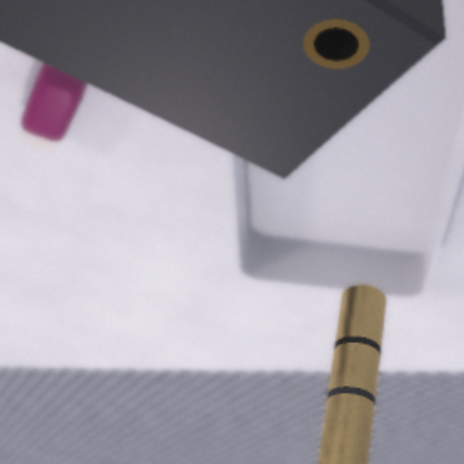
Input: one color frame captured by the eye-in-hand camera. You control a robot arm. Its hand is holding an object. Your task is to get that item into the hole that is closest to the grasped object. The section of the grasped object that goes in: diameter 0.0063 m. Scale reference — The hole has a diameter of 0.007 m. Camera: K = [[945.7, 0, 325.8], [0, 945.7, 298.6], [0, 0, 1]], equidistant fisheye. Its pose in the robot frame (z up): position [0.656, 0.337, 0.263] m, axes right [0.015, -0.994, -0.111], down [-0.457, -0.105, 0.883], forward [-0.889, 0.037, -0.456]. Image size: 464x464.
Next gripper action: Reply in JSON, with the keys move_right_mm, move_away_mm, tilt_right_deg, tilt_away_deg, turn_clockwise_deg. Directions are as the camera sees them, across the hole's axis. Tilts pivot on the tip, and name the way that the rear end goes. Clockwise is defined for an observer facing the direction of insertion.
{"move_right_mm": -5.0, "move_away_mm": -11.4, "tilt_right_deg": 5, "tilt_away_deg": 0, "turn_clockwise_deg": 0}

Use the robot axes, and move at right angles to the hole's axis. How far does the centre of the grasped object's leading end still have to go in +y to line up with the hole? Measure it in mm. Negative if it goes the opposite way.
+5.3

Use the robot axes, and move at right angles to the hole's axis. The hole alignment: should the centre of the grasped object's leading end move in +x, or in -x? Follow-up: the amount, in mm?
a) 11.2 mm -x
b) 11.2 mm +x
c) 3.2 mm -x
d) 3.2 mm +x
b

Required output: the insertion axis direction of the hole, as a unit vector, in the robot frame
[-0.11, 0.08, -0.99]

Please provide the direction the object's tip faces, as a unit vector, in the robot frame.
[-0.10, -0.02, -0.99]
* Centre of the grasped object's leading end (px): [364, 292]
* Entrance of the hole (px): [336, 44]
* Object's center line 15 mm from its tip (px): [352, 388]
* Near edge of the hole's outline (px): [336, 27]
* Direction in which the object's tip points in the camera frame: [0.13, -0.83, 0.54]
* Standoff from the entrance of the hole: 38.3 mm
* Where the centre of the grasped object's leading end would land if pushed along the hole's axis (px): [366, 97]
